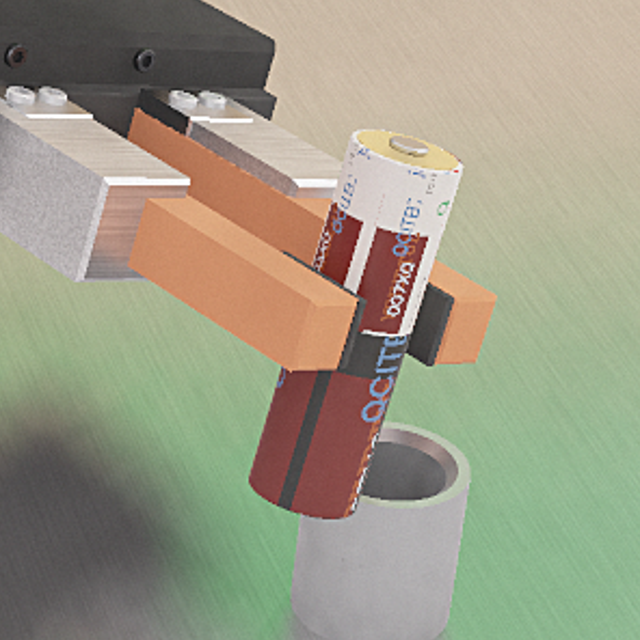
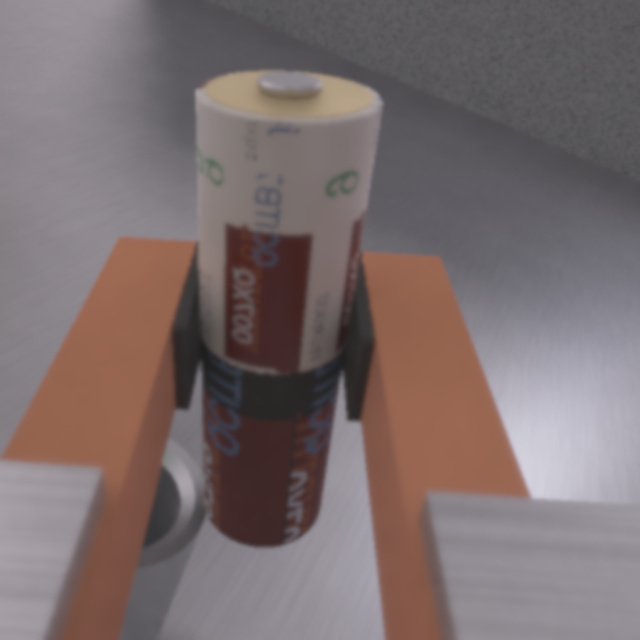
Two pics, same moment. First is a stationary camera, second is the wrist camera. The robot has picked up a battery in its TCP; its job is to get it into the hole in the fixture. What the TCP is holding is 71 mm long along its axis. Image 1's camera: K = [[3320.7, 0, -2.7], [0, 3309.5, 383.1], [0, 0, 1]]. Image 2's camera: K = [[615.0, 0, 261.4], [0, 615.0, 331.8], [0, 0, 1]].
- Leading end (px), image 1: [301, 495]
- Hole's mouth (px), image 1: [389, 463]
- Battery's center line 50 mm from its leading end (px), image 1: [376, 251]
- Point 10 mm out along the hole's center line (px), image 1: [395, 419]
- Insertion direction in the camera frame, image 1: [-0.06, 0.86, 0.52]
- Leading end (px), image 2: [262, 498]
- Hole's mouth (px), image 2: [119, 487]
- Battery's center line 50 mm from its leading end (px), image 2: [278, 249]
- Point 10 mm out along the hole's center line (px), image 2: [129, 447]
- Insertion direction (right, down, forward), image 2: [-0.29, 0.79, 0.54]
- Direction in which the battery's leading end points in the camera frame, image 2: [-0.04, 0.81, 0.58]
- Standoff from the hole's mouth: 2.6 mm
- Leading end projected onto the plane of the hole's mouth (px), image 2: [258, 507]
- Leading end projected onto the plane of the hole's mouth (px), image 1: [300, 506]

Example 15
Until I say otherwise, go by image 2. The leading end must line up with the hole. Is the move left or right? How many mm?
Left, 24.3 mm

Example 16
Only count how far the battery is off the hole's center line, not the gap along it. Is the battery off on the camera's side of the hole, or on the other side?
the other side

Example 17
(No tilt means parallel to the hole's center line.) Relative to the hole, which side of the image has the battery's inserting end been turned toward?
Right

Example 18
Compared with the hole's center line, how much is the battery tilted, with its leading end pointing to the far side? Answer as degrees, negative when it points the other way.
4

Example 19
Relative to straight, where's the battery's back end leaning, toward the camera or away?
It's leaning toward the camera.

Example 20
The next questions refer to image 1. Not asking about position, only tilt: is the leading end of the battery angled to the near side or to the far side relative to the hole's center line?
Near side

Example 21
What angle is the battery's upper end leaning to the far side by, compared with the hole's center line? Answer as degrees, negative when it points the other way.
12

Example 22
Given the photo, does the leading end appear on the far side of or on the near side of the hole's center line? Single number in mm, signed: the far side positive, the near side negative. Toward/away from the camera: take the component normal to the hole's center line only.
-19.6

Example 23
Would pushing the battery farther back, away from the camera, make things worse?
No
